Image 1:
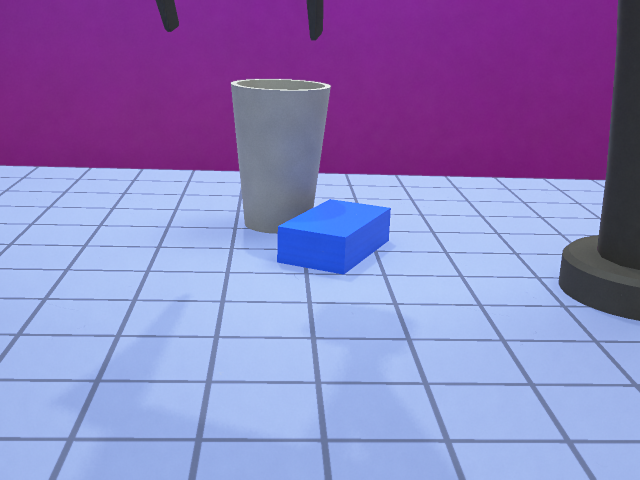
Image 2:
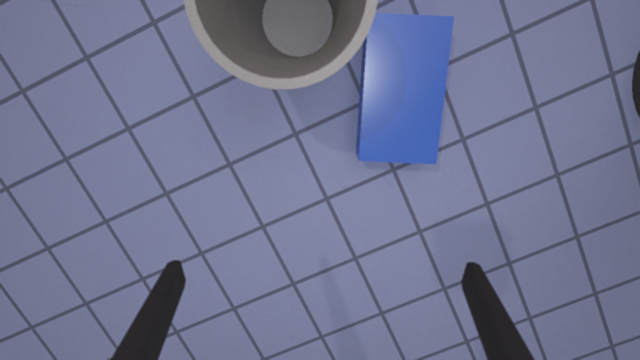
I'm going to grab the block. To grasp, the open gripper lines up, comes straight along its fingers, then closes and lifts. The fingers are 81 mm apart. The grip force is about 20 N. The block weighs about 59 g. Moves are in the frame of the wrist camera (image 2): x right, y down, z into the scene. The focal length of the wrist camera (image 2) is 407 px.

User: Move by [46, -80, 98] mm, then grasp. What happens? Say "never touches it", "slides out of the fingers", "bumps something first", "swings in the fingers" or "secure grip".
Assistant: secure grip

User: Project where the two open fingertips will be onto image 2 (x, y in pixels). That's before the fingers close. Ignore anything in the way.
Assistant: [331, 79] and [484, 79]
